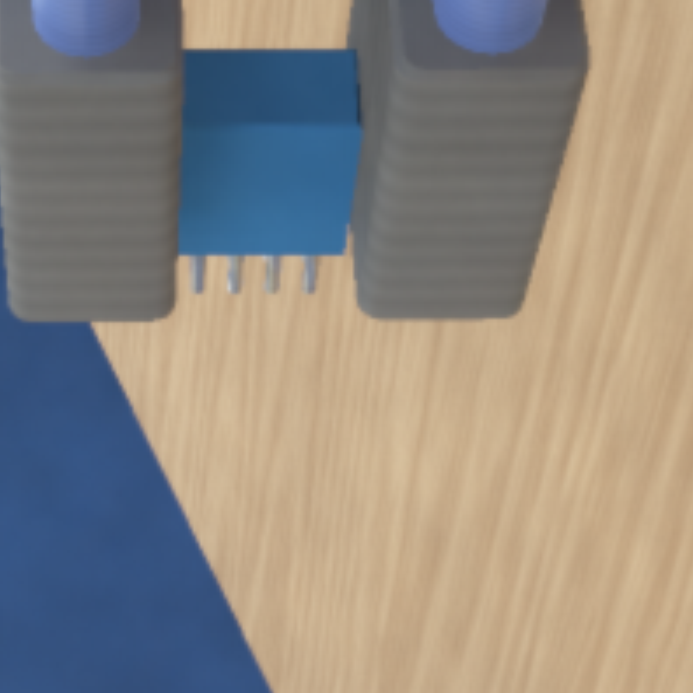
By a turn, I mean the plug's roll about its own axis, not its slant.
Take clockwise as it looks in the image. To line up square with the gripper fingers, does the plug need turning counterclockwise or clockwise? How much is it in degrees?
counterclockwise, 0.5°

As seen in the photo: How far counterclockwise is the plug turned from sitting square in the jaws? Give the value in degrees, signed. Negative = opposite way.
-0.5
